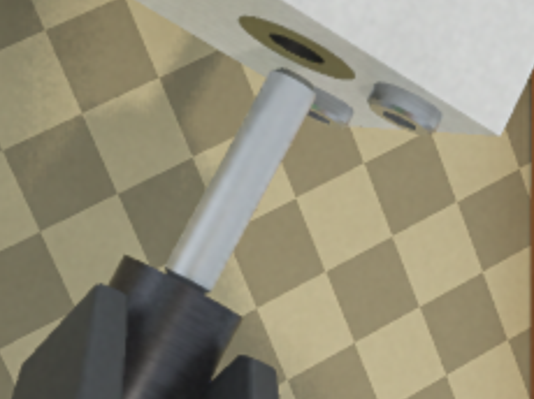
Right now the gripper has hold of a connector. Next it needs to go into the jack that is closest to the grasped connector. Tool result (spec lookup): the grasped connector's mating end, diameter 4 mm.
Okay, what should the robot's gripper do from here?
Tilt the connector's back end 2° right, pivoting on its tip. Move the connector 1.0 mm left and 1.9 mm away from the camera. Then slide it straight in.
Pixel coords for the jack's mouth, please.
(296, 48)
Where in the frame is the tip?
(296, 77)
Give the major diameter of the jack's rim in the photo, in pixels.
62 px
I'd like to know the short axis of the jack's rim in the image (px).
13 px
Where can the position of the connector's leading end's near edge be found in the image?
(298, 74)
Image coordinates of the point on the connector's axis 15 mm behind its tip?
(203, 251)
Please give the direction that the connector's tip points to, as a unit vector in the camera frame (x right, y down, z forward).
[0.47, -0.88, 0.06]
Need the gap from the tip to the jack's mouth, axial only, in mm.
2.4 mm
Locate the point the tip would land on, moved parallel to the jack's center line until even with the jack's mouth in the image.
(310, 49)
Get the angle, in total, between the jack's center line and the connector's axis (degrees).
2°
